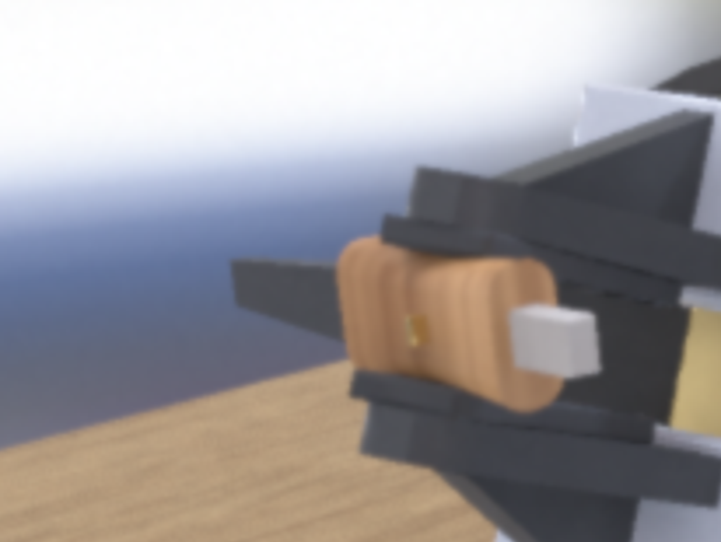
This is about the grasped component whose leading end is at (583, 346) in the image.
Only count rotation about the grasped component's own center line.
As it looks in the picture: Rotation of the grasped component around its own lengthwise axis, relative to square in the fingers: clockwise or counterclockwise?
Counterclockwise
